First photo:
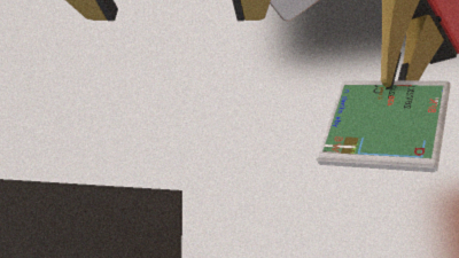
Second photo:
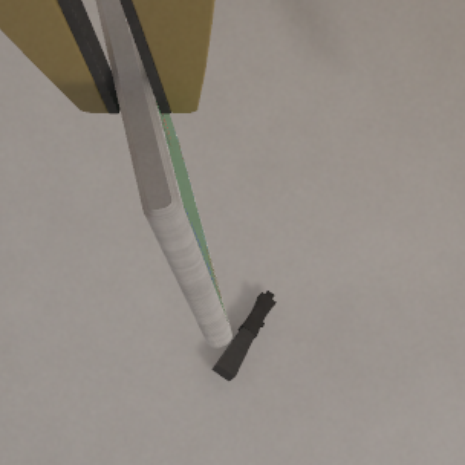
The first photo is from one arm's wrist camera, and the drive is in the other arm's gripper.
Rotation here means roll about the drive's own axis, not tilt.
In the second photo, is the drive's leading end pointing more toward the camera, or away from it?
Away
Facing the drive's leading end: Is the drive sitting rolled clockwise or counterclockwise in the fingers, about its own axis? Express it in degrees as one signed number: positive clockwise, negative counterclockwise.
19
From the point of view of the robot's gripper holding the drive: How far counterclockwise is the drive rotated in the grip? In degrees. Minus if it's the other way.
19
